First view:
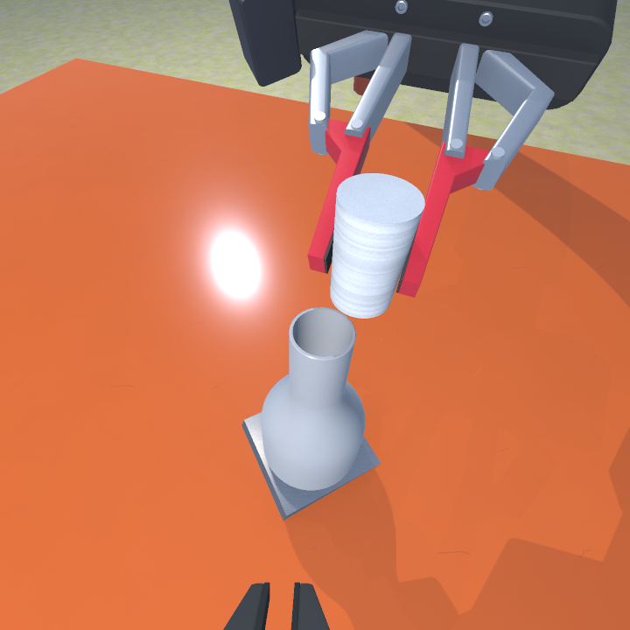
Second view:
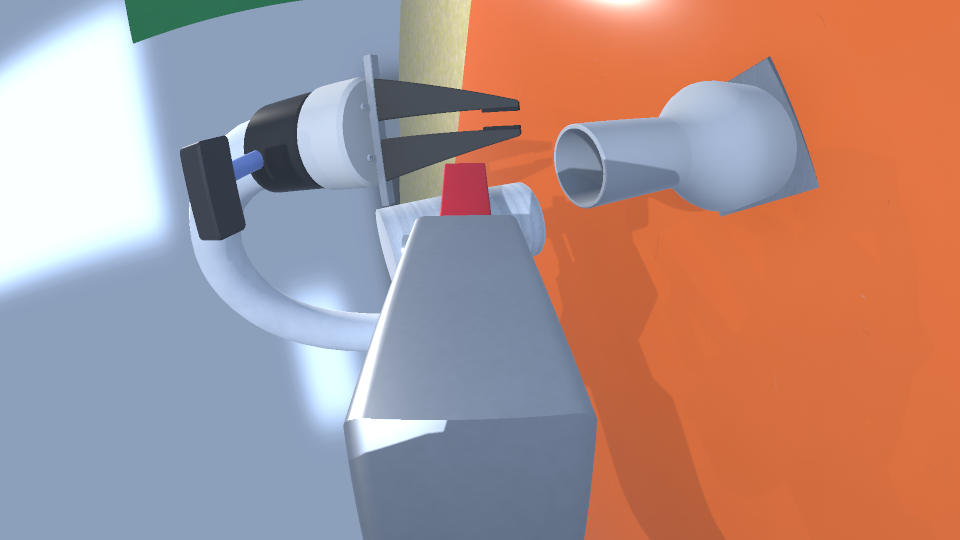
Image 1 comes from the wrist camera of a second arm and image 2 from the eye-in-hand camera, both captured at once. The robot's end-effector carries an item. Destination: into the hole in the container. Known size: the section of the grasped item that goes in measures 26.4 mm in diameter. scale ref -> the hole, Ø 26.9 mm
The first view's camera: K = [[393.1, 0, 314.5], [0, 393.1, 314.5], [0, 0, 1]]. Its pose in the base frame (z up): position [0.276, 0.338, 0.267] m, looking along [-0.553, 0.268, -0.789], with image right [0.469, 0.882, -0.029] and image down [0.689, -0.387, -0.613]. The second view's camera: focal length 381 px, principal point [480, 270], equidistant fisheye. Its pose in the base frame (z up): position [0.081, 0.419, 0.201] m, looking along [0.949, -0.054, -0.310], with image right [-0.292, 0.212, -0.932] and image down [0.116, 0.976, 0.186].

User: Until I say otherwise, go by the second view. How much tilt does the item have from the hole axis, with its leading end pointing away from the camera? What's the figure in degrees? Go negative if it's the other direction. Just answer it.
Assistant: 0
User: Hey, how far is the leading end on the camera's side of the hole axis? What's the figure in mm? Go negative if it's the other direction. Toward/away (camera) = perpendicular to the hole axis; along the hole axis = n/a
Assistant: -3
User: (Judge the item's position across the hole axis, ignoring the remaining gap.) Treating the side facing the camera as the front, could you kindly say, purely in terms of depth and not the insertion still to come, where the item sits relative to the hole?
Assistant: Behind it
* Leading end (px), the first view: [360, 295]
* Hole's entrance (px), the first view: [322, 331]
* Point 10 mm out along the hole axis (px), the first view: [324, 317]
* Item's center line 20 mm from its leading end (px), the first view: [368, 257]
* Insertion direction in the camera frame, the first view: [-0.05, 0.65, 0.76]
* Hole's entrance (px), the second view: [577, 166]
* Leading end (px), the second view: [525, 219]
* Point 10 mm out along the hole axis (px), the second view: [554, 171]
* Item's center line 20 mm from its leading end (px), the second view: [468, 234]
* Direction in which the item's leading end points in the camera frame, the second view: [0.91, -0.27, 0.31]
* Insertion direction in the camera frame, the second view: [0.91, -0.27, 0.31]
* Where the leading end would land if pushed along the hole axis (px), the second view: [581, 205]
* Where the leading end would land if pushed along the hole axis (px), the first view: [353, 330]
